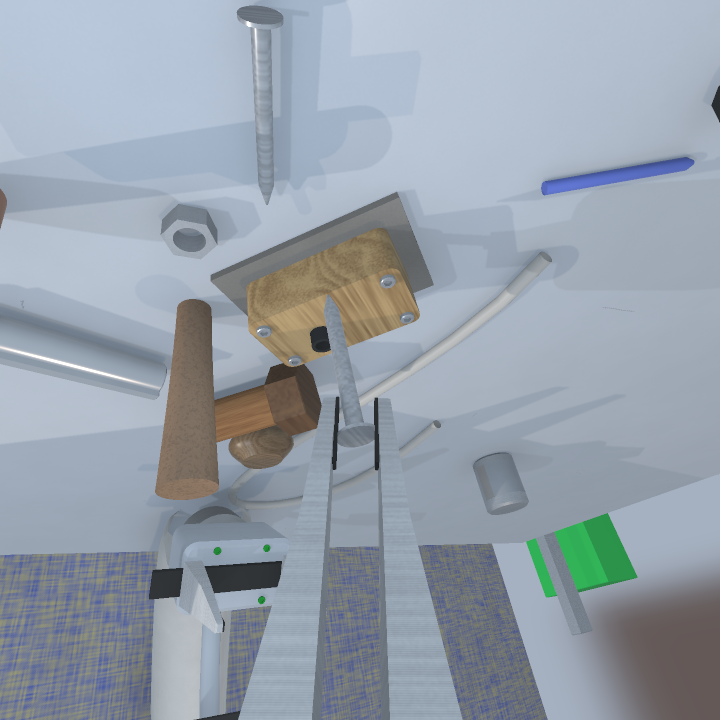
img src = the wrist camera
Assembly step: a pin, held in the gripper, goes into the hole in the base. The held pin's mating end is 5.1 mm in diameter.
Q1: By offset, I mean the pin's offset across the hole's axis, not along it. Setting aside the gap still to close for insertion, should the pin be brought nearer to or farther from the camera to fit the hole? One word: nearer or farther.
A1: farther
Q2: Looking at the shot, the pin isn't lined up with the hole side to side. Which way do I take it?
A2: Left
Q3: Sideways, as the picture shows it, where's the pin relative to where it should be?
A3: Too far right
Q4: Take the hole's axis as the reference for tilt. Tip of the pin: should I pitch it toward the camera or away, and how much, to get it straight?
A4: Toward, 5°
